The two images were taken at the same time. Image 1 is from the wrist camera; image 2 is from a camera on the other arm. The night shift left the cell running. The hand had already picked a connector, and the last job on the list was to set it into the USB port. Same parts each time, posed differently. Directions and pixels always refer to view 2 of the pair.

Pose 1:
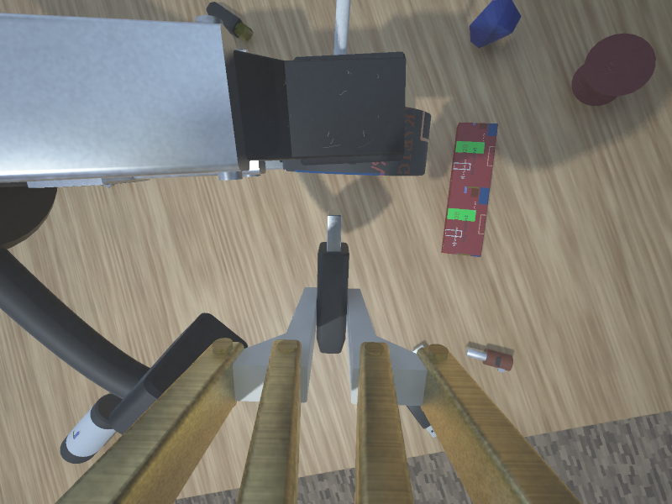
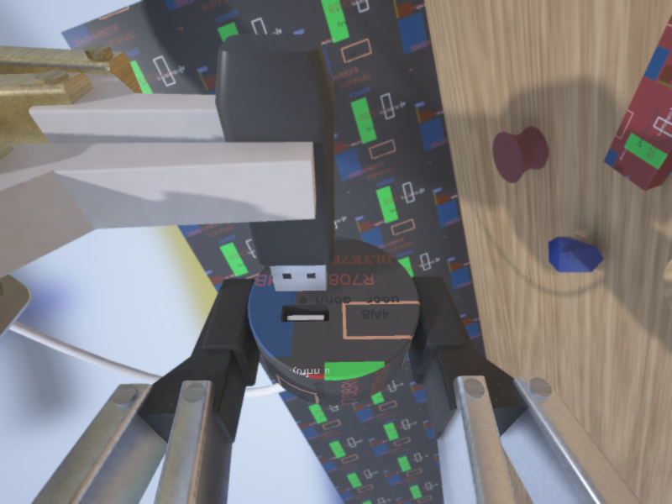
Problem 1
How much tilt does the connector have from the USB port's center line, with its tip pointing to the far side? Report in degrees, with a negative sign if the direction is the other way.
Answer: 0

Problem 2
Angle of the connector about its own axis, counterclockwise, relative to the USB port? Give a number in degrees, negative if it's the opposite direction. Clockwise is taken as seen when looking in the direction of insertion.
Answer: 0

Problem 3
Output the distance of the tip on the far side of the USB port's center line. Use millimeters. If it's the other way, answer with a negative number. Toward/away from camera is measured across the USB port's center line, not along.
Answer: 0.0

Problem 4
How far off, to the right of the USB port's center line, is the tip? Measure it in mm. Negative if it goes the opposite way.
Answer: 0.0

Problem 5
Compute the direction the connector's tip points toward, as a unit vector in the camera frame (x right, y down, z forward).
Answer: [-0.01, 0.69, 0.73]

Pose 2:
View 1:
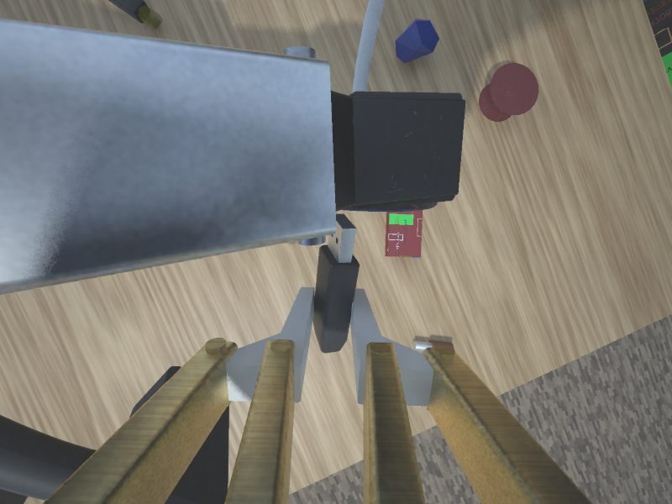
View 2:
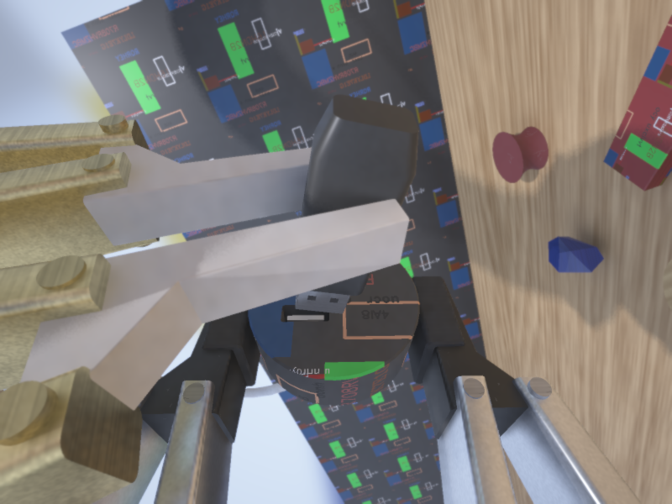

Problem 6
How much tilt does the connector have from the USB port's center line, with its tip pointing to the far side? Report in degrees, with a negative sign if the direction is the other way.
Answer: 3

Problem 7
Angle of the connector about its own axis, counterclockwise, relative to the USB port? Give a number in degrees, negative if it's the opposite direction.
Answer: -1

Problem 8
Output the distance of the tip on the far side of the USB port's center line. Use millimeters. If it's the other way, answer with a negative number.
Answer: -1.5

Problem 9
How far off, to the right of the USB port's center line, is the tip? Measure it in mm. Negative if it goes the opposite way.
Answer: 3.8

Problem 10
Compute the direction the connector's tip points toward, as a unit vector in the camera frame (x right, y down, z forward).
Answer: [-0.20, 0.66, 0.73]
